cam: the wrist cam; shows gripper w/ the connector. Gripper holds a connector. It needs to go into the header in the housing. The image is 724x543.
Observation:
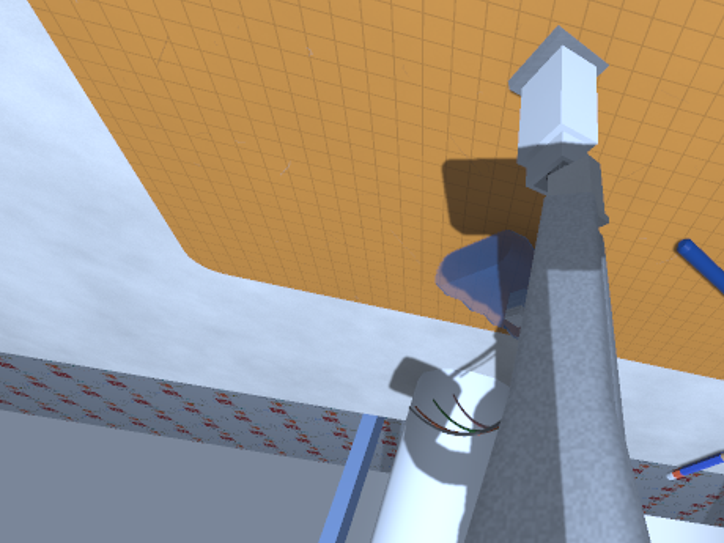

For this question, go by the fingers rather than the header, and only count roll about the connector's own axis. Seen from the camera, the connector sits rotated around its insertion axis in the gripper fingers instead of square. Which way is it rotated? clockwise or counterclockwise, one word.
counterclockwise
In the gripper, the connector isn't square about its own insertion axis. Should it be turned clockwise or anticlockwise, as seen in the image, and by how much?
clockwise, 29°
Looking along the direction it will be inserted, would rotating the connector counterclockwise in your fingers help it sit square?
No
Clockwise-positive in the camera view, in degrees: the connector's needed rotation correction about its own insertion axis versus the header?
-14°
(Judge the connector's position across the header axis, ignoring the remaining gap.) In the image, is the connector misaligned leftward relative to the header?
No
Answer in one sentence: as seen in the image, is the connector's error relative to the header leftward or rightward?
Its error is rightward.
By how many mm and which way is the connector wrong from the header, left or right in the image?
4 mm right
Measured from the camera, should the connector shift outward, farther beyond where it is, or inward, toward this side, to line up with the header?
Outward
